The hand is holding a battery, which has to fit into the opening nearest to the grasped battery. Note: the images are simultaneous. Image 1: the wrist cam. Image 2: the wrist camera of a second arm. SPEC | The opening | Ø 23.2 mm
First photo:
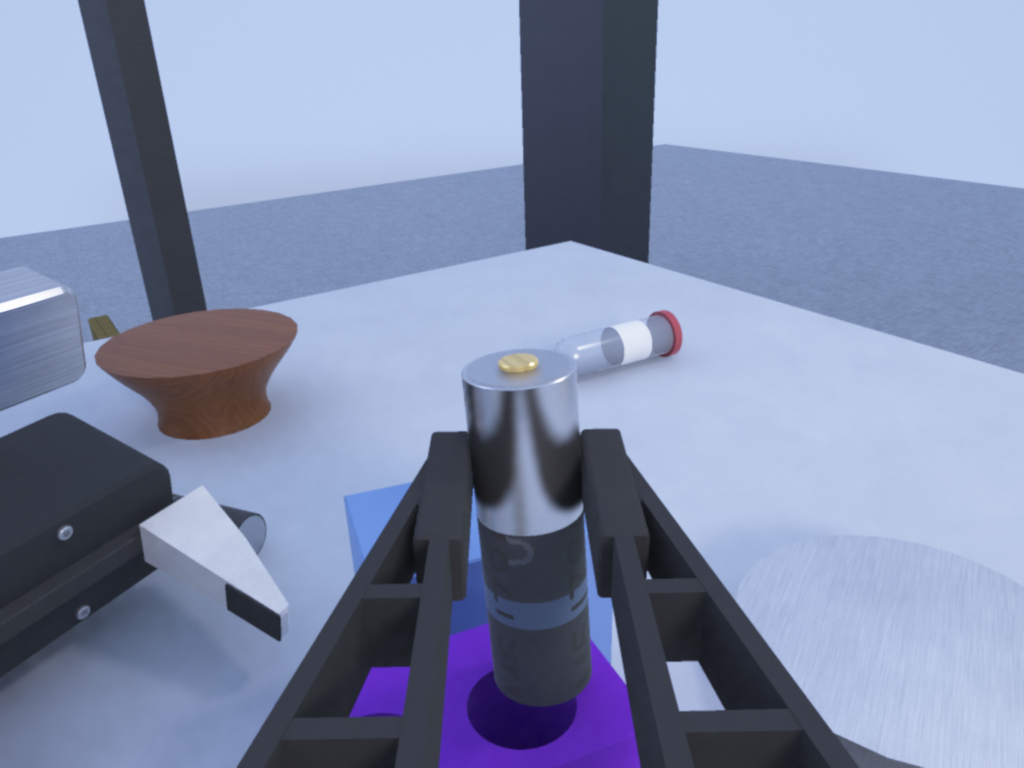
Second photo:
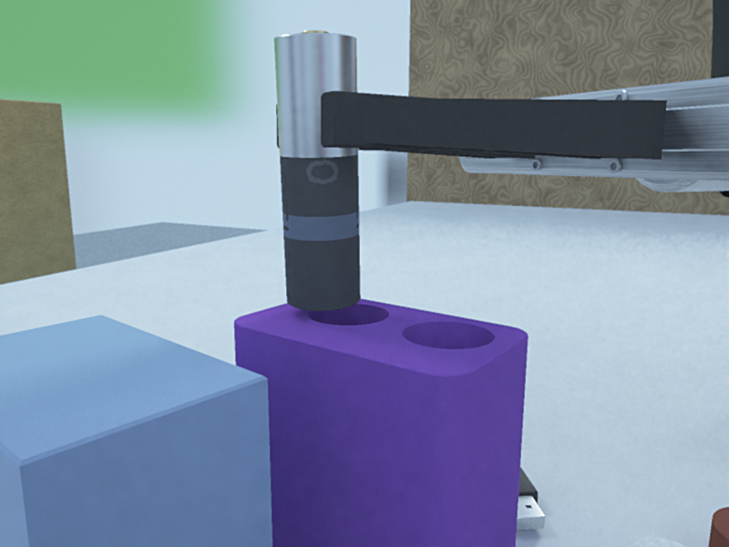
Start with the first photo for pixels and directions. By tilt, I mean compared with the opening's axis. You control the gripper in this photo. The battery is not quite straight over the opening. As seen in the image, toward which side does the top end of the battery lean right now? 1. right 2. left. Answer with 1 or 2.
2
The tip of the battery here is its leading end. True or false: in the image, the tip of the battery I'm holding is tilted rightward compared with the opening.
True
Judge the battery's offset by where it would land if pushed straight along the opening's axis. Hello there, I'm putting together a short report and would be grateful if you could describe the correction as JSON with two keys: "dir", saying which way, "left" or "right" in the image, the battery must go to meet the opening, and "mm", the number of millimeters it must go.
{"dir": "left", "mm": 4.7}
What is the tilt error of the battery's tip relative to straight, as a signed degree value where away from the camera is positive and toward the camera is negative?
-3°
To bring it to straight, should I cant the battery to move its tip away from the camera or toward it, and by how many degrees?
Tip away from the camera, 3°
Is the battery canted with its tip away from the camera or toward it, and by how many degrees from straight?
Tip toward the camera, 3°
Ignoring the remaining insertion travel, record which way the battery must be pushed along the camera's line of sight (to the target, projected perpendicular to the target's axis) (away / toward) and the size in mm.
Toward, 5.4 mm
